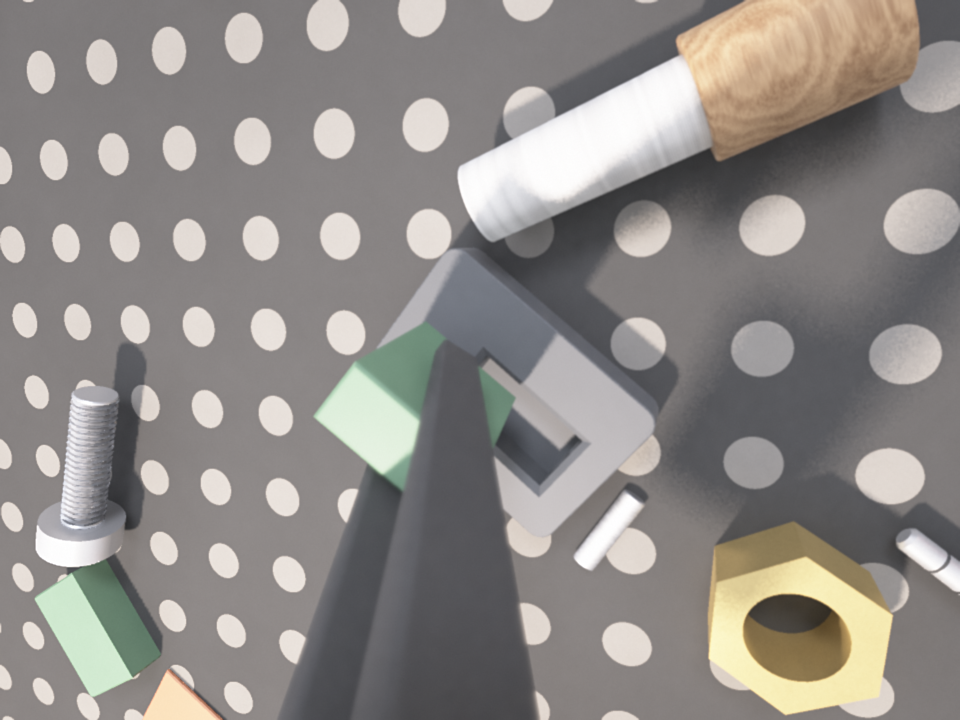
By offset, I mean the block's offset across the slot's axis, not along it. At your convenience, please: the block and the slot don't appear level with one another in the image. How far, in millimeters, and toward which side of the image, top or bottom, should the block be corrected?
Toward the bottom, 13.7 mm
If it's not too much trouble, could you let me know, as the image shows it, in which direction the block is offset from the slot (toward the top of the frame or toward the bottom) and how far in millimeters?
Toward the top of the frame, 13.7 mm
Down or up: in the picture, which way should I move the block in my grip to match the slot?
down
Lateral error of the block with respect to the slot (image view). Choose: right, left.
Left
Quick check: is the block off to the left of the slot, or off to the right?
It's off to the left.
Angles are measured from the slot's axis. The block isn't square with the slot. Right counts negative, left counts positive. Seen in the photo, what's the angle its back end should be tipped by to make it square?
9°
